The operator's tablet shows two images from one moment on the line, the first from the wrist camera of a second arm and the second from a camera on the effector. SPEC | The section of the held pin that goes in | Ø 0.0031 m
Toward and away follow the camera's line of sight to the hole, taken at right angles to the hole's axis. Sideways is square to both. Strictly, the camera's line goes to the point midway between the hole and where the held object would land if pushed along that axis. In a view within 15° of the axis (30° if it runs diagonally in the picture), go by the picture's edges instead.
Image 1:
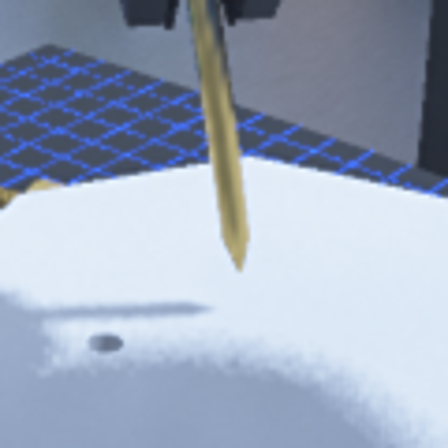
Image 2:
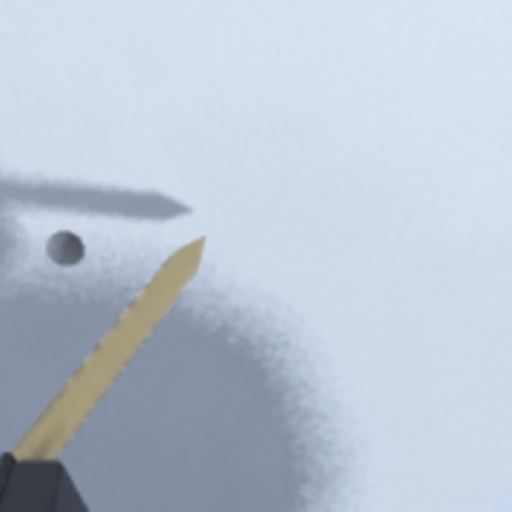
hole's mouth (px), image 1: (104, 341)
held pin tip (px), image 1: (240, 272)
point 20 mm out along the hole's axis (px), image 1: (104, 164)
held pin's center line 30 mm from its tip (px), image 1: (205, 16)
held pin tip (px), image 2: (203, 238)
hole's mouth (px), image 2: (64, 249)
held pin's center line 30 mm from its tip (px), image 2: (39, 447)
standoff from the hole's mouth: 4.6 mm
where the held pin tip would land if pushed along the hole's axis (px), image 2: (215, 216)
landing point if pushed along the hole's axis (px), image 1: (238, 309)
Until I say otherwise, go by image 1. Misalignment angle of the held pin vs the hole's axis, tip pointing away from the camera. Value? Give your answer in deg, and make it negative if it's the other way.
+7
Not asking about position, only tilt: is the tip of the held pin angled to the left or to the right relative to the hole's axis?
right
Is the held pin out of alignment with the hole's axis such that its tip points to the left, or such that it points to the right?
right
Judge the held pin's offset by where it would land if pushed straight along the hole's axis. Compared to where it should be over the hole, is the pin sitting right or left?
right
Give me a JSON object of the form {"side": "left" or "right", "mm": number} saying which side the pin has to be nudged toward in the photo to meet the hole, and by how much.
{"side": "left", "mm": 13.8}
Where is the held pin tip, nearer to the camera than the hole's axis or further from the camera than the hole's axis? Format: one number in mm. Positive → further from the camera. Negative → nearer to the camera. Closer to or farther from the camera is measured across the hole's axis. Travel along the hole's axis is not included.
+7.2
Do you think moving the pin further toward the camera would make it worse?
No
